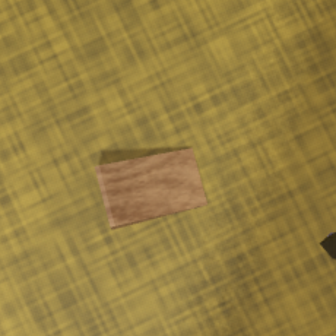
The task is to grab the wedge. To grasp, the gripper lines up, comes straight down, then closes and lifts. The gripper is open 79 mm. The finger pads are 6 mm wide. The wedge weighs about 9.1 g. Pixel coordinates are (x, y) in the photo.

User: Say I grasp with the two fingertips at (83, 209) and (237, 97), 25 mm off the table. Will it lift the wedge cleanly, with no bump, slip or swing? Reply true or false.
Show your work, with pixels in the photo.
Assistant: Way in: clear.
Between the pads: nothing. They close 3 mm short of it.
Answer: false
